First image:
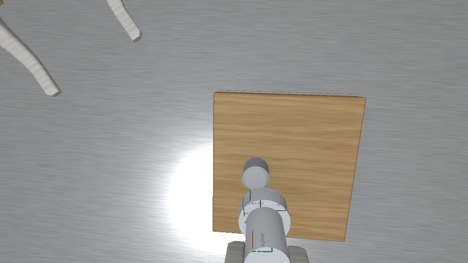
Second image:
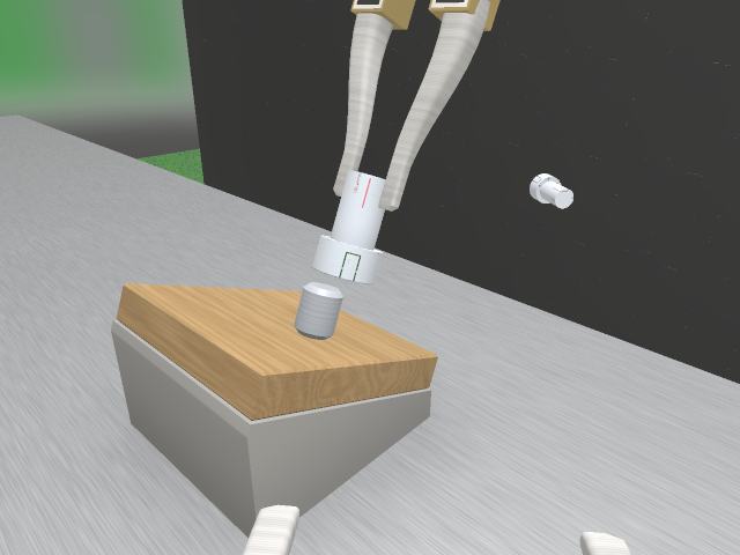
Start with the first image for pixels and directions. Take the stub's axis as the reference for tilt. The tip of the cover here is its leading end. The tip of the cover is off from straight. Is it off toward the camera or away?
toward
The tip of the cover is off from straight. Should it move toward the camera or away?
away
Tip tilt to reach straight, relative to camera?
2° away from the camera.
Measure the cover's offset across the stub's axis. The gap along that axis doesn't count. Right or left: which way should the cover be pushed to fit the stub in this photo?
It should be pushed to the left.
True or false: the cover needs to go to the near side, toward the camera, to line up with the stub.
True
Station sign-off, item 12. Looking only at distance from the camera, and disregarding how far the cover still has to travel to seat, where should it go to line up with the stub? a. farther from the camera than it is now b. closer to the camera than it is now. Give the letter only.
b
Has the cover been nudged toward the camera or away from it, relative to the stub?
Away from it
